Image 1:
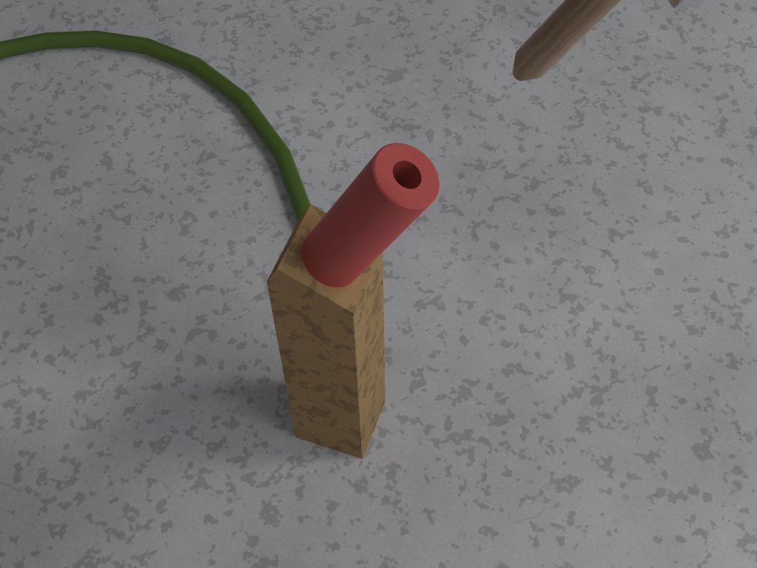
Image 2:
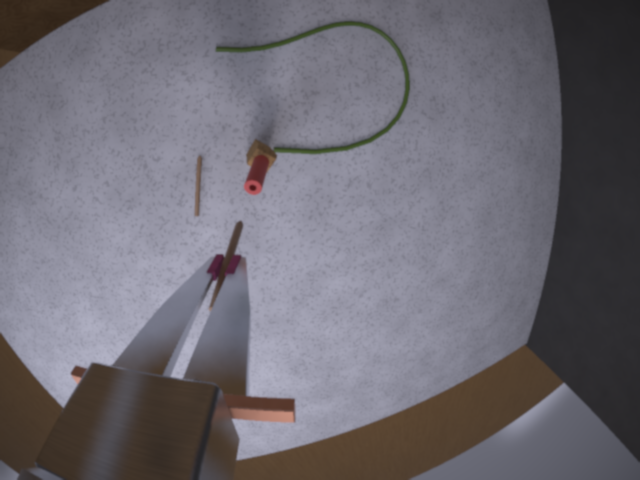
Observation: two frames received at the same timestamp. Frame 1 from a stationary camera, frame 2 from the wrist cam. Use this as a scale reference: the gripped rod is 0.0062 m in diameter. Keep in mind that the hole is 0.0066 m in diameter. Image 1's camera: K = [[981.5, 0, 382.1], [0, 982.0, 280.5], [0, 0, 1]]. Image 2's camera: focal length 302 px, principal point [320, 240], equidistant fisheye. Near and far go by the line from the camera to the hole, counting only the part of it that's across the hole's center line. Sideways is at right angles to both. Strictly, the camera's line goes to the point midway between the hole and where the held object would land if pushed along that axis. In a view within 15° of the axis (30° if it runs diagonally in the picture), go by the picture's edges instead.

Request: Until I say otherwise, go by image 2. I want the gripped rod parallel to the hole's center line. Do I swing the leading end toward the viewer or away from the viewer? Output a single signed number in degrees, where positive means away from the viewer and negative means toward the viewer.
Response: 1

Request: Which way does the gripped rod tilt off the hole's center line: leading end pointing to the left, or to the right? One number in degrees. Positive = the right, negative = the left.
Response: 1

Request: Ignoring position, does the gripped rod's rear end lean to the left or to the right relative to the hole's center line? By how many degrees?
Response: left, 1 deg

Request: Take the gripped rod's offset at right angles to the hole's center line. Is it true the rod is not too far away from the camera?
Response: No

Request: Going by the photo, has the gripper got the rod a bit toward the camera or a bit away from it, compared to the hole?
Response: A bit away from the camera, 2.3 mm.
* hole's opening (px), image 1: [407, 174]
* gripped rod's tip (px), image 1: [518, 74]
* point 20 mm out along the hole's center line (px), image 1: [453, 123]
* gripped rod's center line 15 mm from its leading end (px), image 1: [569, 23]
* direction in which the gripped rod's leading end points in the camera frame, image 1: [-0.43, 0.37, 0.83]
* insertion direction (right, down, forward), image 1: [-0.42, 0.39, 0.82]
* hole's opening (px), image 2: [252, 187]
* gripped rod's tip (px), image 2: [240, 221]
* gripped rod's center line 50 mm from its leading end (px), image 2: [223, 275]
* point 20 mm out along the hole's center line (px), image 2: [248, 203]
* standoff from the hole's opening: 39.6 mm
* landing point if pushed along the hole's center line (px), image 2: [250, 189]
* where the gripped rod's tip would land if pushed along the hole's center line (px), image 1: [416, 183]
